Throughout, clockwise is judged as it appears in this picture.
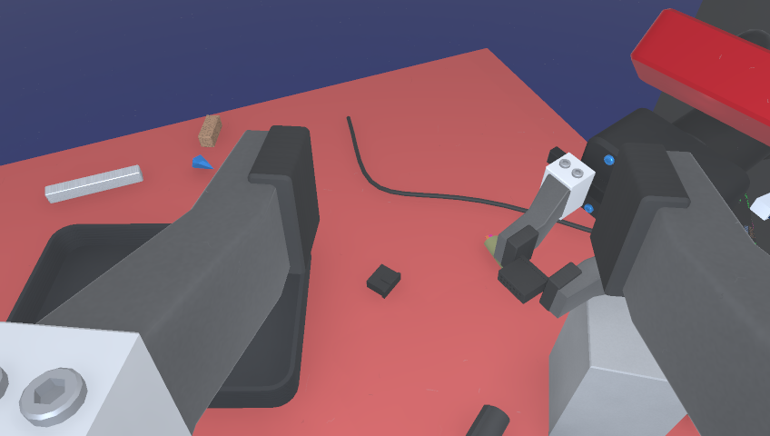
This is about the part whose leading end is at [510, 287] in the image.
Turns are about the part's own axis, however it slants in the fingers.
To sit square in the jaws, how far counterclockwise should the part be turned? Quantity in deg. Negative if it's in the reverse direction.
-5.8

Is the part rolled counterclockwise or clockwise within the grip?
Counterclockwise
